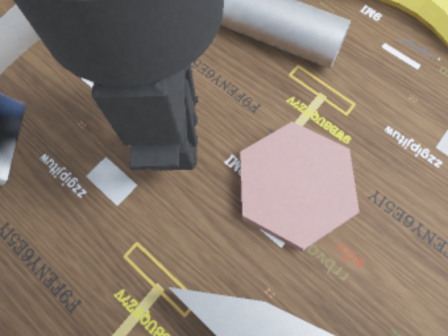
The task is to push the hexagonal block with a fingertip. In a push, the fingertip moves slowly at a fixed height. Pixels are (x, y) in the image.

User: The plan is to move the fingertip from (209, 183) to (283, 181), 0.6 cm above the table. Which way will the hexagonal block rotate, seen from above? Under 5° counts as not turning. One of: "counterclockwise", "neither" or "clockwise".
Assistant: neither
